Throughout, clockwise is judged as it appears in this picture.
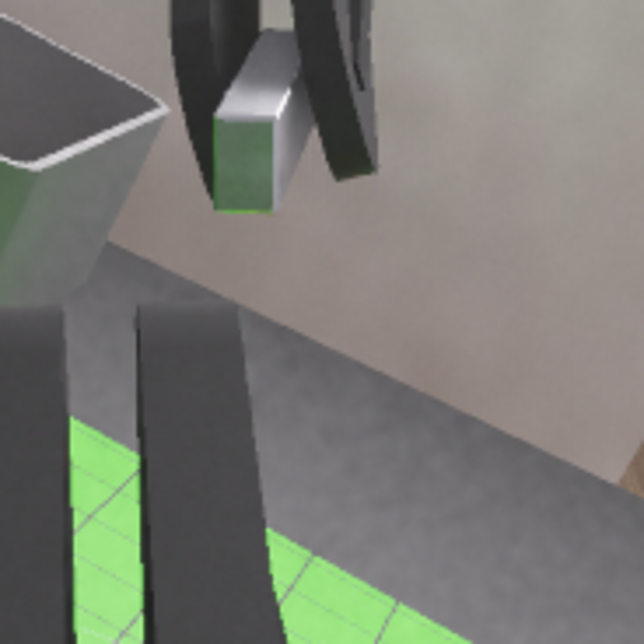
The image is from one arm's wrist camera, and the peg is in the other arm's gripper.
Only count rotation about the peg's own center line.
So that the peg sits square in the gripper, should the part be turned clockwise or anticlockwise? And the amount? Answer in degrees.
anticlockwise, 15°
